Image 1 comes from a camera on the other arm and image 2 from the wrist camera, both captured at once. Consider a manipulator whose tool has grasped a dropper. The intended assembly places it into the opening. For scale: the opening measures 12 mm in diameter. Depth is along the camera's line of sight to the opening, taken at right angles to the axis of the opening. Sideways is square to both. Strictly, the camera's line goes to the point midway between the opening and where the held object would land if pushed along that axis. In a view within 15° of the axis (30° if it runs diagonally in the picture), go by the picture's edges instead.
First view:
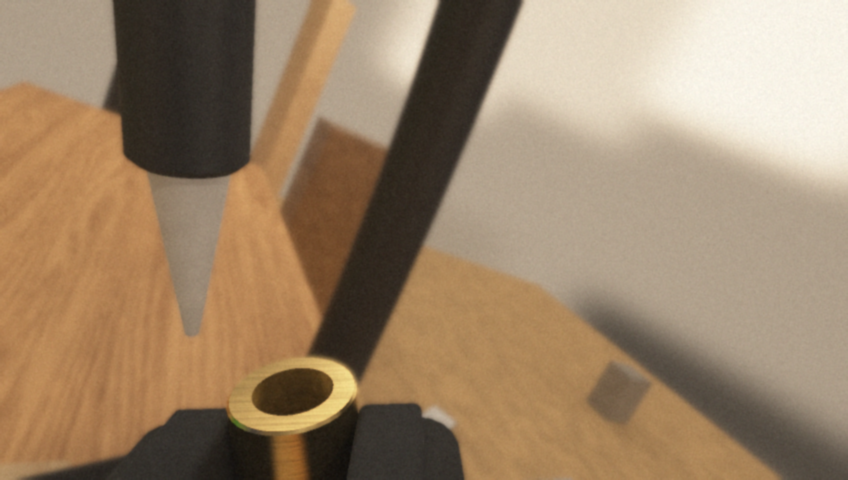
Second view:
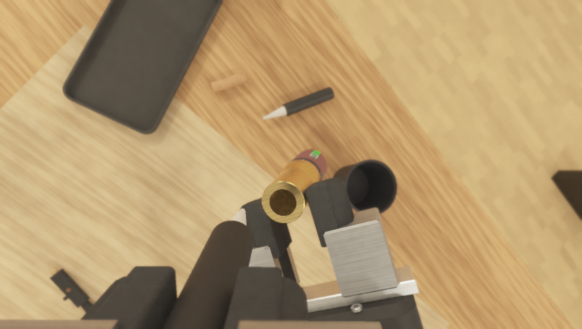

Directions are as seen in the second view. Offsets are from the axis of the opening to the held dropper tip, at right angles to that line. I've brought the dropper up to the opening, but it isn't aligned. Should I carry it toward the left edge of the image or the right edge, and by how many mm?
The right edge, 15.1 mm

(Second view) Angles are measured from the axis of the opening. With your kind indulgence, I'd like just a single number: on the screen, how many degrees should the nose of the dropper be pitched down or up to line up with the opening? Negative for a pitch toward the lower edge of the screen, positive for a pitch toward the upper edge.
-3°

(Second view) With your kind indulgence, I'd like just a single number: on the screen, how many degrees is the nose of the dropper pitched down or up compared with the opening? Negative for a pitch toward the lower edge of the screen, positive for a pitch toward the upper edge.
+3°

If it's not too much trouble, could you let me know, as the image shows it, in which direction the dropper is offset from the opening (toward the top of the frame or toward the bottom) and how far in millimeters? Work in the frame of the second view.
Toward the bottom of the frame, 1.9 mm

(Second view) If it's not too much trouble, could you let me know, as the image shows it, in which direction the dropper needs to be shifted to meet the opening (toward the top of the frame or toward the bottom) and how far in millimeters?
Toward the top of the frame, 1.9 mm

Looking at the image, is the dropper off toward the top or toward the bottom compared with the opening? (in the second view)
It's off toward the bottom of the image.

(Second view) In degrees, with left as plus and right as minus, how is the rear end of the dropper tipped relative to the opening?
-12°

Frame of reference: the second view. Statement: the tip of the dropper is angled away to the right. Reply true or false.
false
